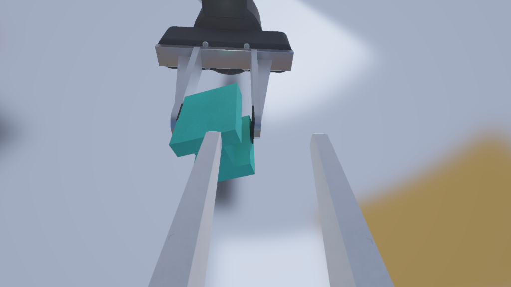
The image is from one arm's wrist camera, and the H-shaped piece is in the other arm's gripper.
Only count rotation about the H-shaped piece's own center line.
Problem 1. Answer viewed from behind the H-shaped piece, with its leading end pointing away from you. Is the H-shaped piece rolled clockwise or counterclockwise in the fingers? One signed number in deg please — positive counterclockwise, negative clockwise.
-19
